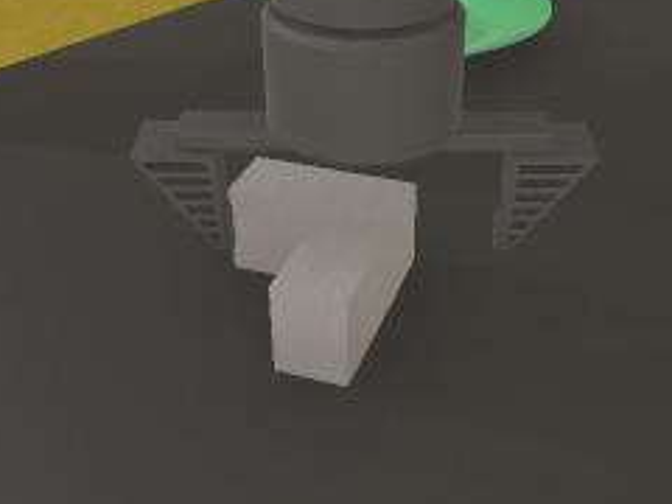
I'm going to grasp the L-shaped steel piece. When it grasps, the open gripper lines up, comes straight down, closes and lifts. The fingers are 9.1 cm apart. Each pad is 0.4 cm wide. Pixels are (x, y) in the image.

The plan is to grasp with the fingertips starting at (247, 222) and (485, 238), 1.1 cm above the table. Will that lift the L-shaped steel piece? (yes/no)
no
